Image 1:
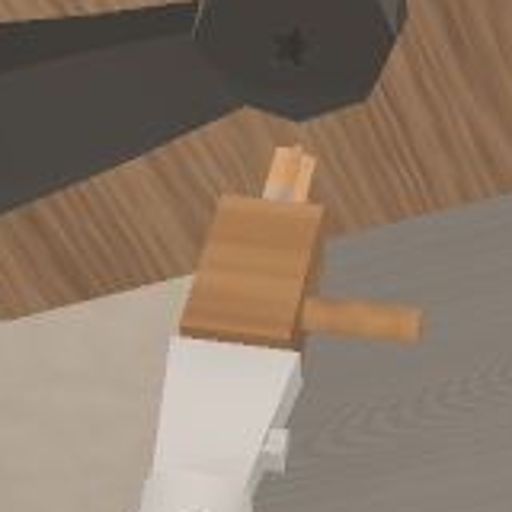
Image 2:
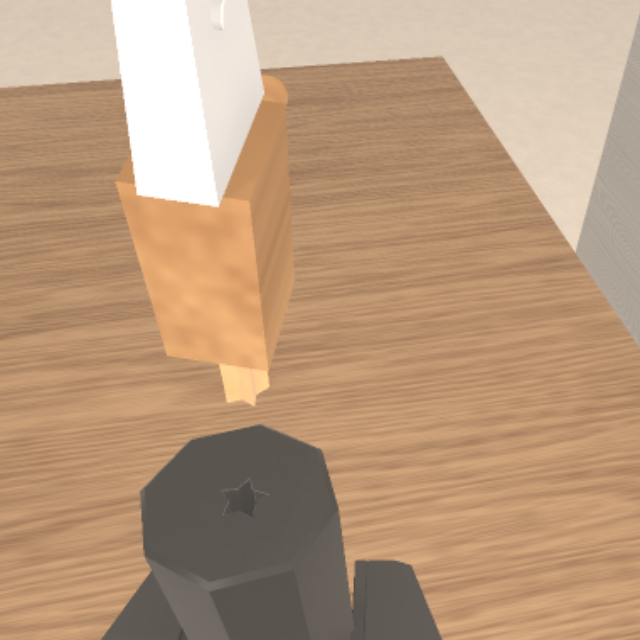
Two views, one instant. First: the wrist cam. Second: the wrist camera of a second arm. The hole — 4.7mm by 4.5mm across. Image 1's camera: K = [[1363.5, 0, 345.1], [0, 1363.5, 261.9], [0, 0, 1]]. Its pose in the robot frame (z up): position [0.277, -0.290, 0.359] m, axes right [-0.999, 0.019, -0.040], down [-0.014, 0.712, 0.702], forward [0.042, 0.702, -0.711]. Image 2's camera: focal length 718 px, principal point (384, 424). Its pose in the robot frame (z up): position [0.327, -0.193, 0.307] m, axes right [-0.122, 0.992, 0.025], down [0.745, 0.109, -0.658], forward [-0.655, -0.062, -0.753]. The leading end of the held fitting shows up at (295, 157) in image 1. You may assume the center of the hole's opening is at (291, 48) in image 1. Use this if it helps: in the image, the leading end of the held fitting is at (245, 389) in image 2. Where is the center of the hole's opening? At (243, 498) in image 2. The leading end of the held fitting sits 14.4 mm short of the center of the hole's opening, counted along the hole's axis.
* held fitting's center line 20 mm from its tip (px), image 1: (248, 321)
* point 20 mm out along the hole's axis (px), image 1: (276, 172)
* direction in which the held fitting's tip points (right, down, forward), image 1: [0.17, -0.73, 0.66]
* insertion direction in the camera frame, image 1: [0.04, -0.66, 0.75]
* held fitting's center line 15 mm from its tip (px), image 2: (224, 259)
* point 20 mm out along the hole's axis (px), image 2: (198, 348)
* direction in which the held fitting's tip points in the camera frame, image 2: [-0.07, 0.55, 0.84]
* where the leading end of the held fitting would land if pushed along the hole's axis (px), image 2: (270, 491)
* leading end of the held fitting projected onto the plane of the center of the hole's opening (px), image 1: (304, 70)
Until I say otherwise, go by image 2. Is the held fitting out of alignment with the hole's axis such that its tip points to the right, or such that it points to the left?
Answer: left
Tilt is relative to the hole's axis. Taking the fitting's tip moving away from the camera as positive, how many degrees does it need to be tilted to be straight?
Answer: -10°
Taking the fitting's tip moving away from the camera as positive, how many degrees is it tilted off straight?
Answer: 10°
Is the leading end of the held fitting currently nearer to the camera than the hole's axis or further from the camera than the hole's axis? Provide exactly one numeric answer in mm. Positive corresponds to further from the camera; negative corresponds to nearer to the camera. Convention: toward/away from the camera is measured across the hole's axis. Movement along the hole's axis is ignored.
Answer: 0.0
